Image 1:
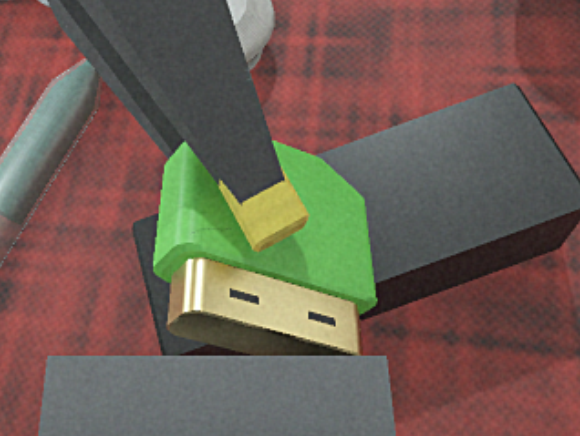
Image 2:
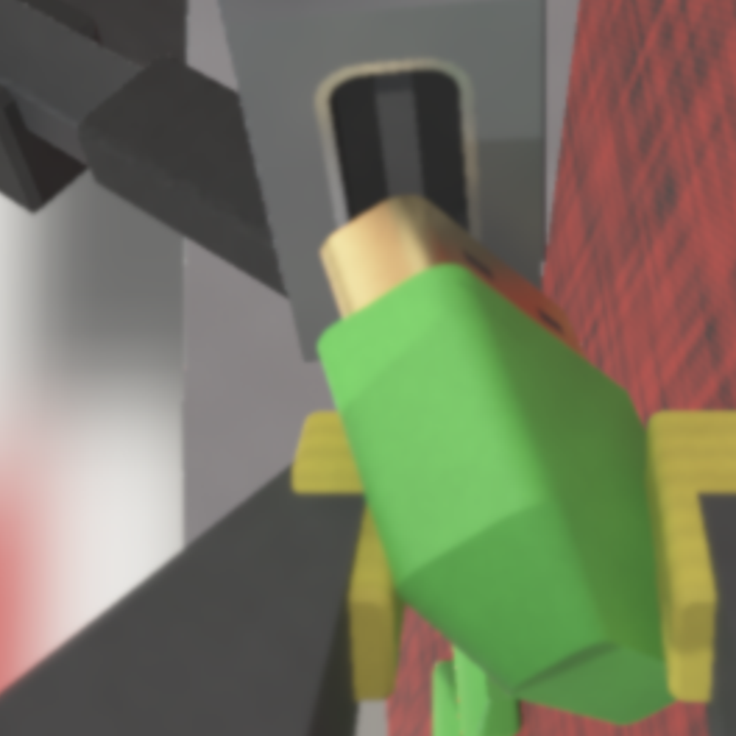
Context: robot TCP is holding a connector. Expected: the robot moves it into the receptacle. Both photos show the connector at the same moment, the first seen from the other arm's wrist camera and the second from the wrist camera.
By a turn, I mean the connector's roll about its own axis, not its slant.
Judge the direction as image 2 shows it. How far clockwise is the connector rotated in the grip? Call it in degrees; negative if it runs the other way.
-27
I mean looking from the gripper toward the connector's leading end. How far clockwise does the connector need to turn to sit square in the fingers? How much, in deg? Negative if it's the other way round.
27
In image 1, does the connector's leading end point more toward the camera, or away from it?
Toward
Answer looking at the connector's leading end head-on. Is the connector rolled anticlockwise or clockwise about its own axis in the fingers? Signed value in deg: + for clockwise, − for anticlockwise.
27
